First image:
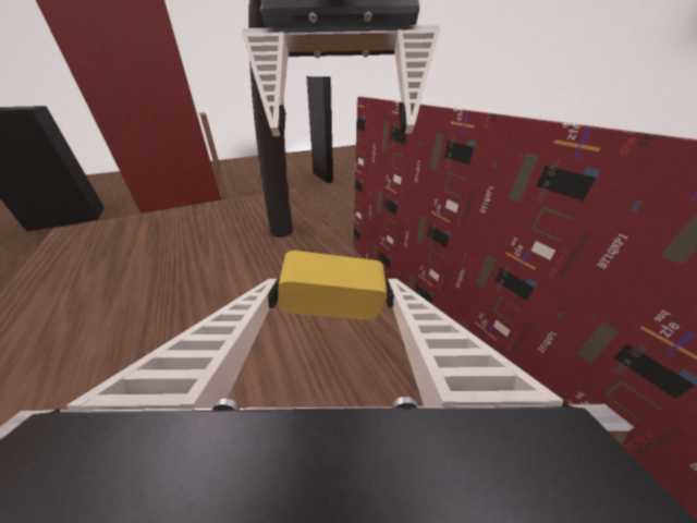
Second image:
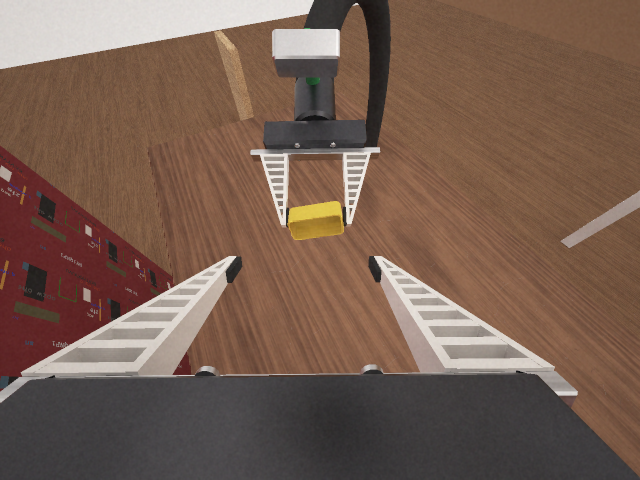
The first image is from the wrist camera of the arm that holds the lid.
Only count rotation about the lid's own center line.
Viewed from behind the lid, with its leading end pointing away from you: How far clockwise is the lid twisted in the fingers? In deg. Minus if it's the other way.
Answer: 10
